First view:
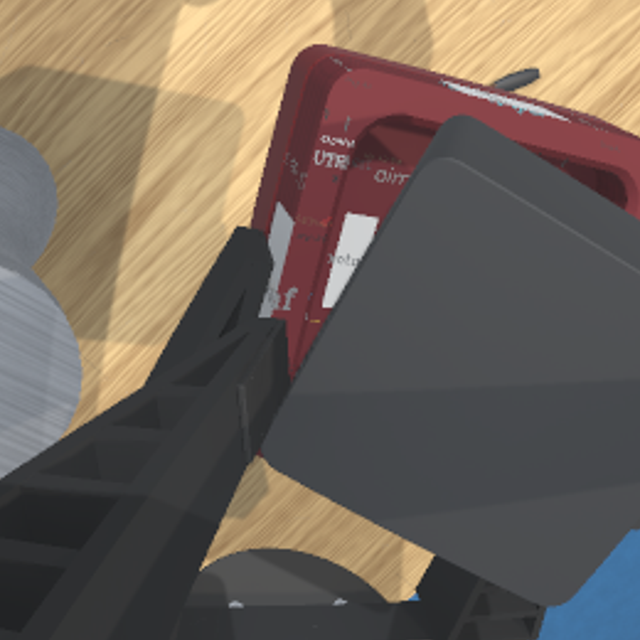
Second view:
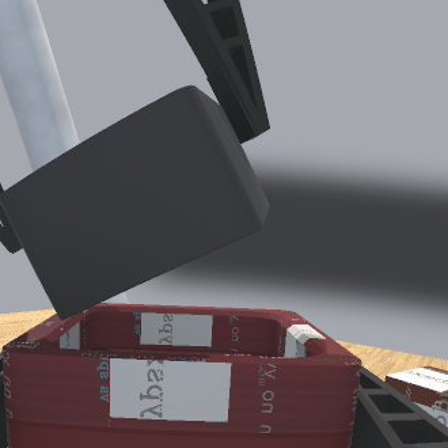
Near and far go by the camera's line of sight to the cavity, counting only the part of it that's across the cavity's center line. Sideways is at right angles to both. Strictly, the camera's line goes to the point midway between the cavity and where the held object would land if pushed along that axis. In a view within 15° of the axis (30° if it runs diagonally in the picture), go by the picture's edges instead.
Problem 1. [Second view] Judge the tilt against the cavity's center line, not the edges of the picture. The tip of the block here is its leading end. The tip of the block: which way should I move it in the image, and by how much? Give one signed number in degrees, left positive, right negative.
28°

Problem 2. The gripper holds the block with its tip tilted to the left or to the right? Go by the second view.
The tip is tilted to the right.

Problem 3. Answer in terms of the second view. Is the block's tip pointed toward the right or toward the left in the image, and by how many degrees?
Toward the right, 28°

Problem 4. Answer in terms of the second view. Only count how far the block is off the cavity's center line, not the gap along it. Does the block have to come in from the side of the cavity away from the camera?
Yes

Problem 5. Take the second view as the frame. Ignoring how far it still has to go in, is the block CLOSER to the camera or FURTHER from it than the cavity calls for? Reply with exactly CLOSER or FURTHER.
FURTHER

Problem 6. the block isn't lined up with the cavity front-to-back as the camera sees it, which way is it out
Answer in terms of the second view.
back, away from the camera

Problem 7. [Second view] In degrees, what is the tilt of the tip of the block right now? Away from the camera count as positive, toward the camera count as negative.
+4°

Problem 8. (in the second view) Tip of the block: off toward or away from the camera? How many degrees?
Away, 4°

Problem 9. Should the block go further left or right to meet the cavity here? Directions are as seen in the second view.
right

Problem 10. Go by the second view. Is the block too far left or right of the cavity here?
left

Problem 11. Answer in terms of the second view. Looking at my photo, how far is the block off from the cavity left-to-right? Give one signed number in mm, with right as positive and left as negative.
-2.6 mm
